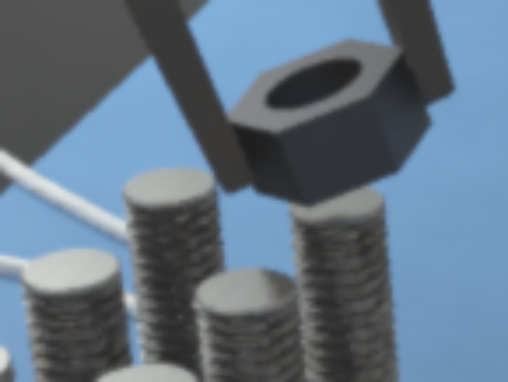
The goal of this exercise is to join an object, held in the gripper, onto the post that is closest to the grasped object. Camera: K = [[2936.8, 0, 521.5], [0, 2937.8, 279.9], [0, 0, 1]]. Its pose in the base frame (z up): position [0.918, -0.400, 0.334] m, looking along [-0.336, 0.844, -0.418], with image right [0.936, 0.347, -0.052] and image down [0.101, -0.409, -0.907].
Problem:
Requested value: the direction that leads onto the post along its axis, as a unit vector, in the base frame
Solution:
[0.00, 0.00, -1.00]
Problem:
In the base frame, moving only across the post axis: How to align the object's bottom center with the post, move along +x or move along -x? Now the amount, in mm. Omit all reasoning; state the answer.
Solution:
5.9 mm -x
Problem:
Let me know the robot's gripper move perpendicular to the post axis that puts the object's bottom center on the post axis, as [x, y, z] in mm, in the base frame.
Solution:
[-5.9, 7.1, 0.0]
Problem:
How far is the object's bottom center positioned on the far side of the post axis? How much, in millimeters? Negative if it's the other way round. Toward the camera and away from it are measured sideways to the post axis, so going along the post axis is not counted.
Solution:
-9.0
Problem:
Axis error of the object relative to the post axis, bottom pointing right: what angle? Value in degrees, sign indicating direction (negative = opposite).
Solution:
16
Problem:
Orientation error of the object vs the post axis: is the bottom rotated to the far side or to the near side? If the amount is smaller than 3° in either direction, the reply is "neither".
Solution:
neither
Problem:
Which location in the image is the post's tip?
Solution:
(336, 201)
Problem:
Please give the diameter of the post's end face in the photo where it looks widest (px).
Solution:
91
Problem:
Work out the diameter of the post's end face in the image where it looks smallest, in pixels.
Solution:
35
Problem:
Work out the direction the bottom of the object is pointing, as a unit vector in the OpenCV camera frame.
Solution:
[0.33, 0.84, 0.44]
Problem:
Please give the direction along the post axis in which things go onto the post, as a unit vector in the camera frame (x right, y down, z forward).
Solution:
[0.05, 0.91, 0.42]
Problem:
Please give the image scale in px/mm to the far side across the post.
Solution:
2.0
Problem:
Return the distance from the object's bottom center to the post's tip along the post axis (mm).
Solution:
12.4
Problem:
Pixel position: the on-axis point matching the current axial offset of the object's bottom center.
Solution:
(331, 143)
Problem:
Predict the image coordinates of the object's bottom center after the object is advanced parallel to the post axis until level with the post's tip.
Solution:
(349, 218)
